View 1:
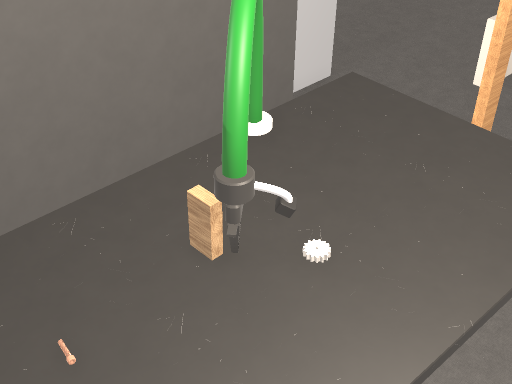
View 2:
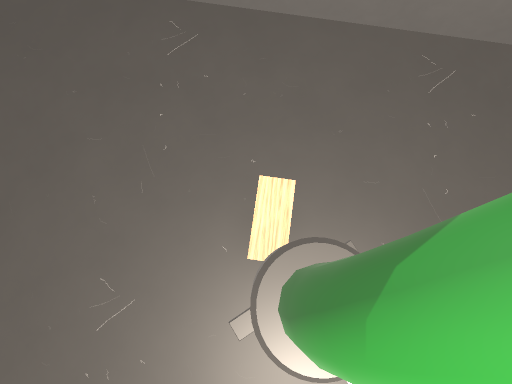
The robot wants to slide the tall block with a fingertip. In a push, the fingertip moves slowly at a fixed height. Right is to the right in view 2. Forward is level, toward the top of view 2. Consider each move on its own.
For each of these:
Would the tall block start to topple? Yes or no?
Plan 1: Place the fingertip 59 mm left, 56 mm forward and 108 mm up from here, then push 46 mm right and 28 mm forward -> Yes
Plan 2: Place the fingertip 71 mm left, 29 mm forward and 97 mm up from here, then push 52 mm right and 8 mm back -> Yes
